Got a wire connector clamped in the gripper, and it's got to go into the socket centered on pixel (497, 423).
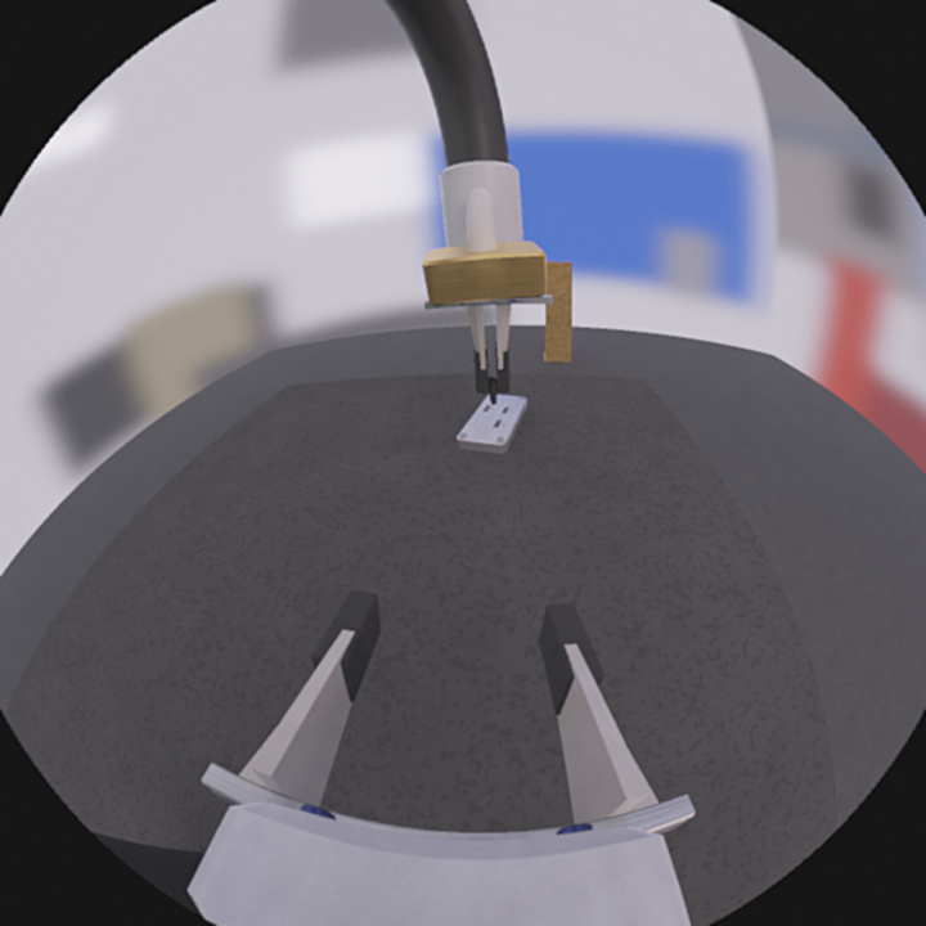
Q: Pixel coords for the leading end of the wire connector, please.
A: [493, 402]
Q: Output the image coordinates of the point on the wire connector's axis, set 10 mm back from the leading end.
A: [492, 390]
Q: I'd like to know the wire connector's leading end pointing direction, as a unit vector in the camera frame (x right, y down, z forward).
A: [0.07, 0.87, 0.49]
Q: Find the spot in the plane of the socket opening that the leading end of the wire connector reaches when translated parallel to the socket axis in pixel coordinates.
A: [494, 431]
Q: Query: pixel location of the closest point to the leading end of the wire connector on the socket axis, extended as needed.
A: [496, 395]
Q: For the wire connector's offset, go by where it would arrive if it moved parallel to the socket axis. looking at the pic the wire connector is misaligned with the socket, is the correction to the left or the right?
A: to the right
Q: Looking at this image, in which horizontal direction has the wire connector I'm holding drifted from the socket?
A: To the left.
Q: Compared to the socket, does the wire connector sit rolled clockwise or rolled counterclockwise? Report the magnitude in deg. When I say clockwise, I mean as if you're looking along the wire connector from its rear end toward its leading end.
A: Unclear from this view: probably between 5° clockwise and 29° counterclockwise. I'd look again from closer, or from another side.
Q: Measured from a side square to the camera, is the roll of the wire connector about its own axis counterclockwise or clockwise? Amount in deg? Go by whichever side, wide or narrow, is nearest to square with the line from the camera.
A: Can't tell exactly from this view: probably between 12° clockwise and 22° counterclockwise. A closer look or another angle would help.
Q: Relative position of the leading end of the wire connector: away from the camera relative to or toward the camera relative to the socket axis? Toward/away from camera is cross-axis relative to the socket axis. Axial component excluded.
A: toward
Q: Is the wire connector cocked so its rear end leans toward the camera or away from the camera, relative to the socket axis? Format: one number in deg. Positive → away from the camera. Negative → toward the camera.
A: +5
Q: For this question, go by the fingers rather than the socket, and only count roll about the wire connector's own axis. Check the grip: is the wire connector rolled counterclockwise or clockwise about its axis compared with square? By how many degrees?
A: Can't tell exactly from this view: somewhere between 14° clockwise and 20° counterclockwise. I'd look again from closer, or from another side.
